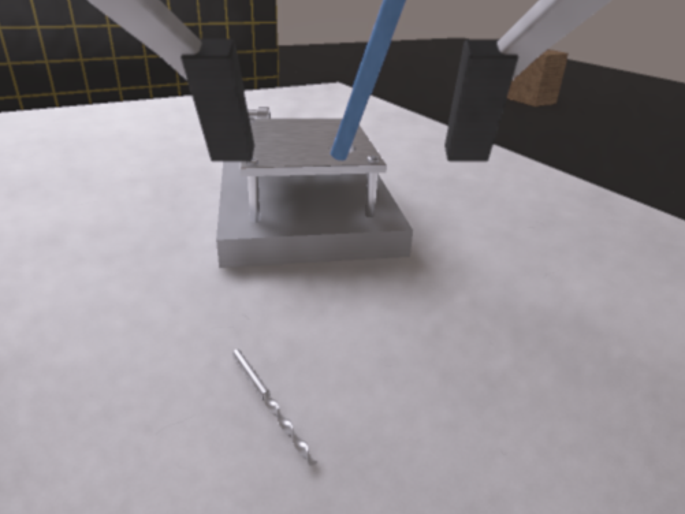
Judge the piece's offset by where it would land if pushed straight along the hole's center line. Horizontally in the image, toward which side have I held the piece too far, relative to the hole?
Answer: The left.
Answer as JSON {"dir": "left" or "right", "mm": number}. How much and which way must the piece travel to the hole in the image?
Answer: {"dir": "right", "mm": 2}
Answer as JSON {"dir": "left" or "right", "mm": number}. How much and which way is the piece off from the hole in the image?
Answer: {"dir": "left", "mm": 2}
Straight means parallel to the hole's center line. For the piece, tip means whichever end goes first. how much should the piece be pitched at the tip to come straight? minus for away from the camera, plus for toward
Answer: +14.2°
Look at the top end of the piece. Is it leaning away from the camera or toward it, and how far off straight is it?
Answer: Toward the camera, 14.2 degrees
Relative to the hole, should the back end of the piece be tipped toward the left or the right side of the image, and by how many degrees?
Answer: Toward the left side, 15.2 degrees
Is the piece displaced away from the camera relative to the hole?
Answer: No
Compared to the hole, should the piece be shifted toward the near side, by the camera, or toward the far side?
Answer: Toward the far side, 26 mm.
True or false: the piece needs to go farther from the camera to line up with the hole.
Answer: True
